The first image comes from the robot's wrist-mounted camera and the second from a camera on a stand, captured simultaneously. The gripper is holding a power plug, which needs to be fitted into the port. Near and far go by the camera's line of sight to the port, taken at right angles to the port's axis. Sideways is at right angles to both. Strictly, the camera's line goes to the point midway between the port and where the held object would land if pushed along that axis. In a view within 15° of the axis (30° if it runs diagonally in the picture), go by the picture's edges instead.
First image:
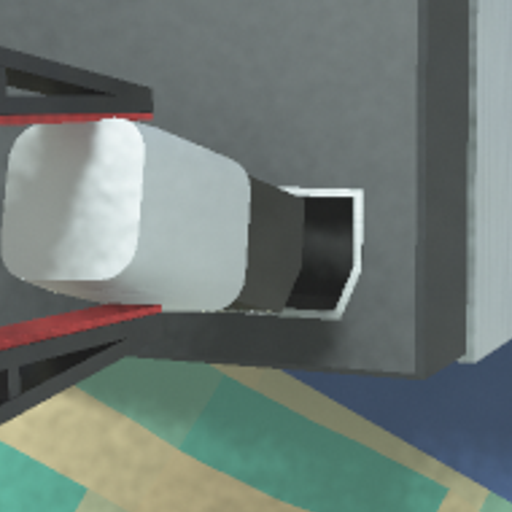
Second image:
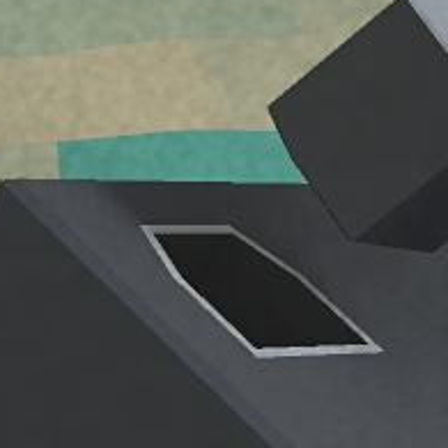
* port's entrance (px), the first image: (292, 252)
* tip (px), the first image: (245, 256)
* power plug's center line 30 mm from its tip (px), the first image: (112, 213)
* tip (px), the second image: (342, 180)
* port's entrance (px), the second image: (251, 289)
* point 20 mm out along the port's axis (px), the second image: (379, 97)
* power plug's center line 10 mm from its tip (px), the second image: (435, 105)
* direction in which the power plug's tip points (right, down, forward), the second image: [-0.64, 0.64, 0.41]
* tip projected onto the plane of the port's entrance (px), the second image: (268, 291)
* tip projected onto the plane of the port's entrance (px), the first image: (277, 249)
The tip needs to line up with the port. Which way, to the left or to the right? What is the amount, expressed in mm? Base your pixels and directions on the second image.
left, 1 mm
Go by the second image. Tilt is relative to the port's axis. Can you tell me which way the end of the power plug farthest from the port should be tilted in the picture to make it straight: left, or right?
Left
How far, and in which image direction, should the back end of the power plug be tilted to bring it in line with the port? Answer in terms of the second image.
16° to the left
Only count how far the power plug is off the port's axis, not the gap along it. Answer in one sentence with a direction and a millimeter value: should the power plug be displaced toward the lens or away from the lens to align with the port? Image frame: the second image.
It should be displaced 2 mm toward the lens.
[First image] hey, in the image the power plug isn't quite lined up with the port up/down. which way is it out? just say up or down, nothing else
up
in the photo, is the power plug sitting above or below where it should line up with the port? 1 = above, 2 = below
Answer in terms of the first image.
1
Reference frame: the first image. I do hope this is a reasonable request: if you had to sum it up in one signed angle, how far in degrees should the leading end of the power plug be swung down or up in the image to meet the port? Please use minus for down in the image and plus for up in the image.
+16°
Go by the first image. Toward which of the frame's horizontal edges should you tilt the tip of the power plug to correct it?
Toward the top edge
